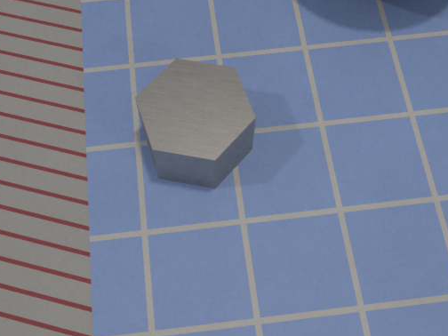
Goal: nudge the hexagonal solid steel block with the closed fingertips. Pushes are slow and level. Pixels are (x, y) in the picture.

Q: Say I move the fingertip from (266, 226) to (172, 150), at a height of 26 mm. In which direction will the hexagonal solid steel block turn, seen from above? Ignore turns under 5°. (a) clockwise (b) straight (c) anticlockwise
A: a
